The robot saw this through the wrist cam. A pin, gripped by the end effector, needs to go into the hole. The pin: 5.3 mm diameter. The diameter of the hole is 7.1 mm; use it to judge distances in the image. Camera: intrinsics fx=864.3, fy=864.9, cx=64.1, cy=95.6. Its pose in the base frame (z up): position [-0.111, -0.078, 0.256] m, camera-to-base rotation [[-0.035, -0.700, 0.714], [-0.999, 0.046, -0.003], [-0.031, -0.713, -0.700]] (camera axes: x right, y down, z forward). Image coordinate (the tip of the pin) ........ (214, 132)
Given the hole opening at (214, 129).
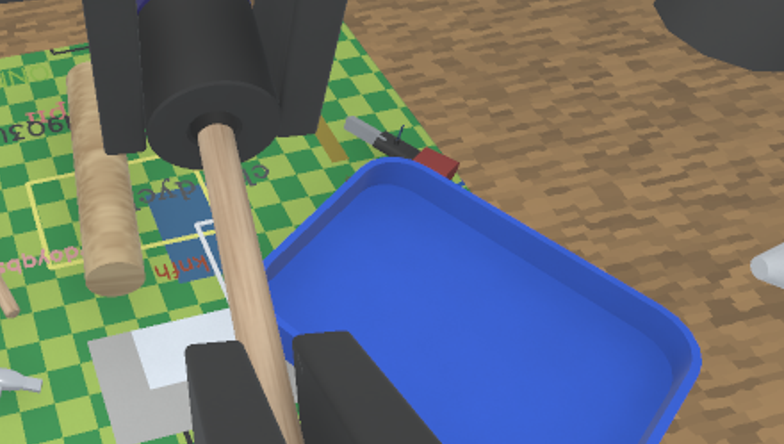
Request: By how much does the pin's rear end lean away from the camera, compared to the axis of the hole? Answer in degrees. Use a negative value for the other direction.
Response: 0
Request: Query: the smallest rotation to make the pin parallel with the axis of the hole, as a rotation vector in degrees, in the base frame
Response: [0, 0, 0]
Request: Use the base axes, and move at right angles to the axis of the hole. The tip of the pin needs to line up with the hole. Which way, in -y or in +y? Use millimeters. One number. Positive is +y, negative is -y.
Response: 0.1
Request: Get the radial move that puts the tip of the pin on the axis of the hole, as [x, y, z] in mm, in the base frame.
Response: [0.0, 0.1, 0.5]
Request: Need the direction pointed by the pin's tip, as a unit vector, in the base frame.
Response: [1.00, 0.00, 0.04]
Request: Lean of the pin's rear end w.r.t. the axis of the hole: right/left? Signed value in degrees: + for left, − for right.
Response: 0
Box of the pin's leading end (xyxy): [201, 123, 228, 141]
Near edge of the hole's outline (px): (211, 114)
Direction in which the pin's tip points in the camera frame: [-0.04, -0.73, 0.68]
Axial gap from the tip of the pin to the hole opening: 0.2 mm
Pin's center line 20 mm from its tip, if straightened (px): (238, 248)
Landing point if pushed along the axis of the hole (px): (214, 132)
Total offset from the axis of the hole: 0.5 mm
